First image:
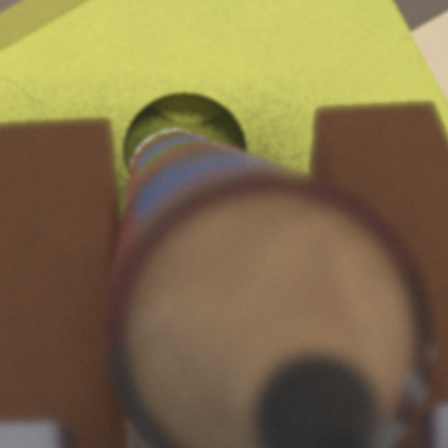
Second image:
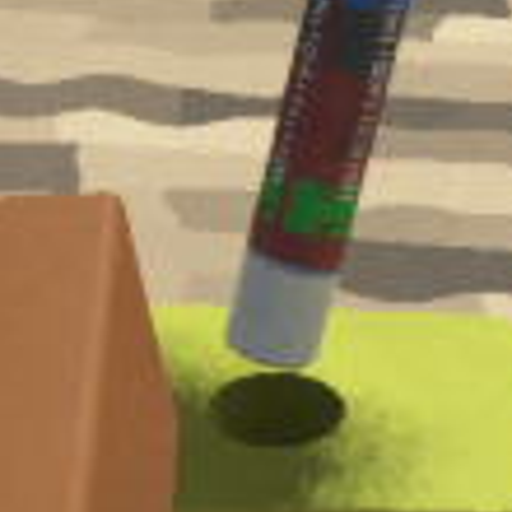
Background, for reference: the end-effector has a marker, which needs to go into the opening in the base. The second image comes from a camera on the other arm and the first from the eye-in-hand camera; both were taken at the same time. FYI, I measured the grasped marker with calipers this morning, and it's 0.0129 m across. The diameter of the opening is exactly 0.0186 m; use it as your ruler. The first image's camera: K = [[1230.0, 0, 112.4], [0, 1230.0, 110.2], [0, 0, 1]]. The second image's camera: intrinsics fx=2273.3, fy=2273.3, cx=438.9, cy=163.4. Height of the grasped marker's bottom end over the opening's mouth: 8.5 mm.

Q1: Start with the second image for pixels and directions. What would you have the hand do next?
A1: Swing the marker's rear end 13 degrees to the left and 14 degrees nearer to the camera, pivoting on its leading end. Then push it straight in.
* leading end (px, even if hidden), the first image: (174, 174)
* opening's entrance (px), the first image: (184, 151)
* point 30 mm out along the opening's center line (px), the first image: (178, 232)
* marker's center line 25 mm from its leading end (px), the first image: (181, 184)
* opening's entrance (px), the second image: (276, 408)
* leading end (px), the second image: (268, 353)
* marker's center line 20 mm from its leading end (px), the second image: (304, 212)
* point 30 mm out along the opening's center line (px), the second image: (280, 213)
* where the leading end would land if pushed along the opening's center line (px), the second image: (267, 407)
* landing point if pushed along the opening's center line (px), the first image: (176, 153)

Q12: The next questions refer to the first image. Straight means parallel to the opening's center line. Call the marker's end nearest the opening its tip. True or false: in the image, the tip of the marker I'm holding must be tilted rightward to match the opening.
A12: True
